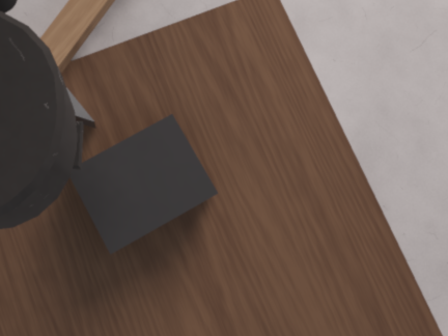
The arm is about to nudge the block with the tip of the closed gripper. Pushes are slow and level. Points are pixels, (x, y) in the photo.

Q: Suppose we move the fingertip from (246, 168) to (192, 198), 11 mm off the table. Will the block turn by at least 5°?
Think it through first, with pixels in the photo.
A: In the photo, it goes mostly left.
The center of mass is at (141, 184).
The push's line passes below the center of mass.
Pushing left, below the center of mass, turns it clockwise.
Answer: Yes.
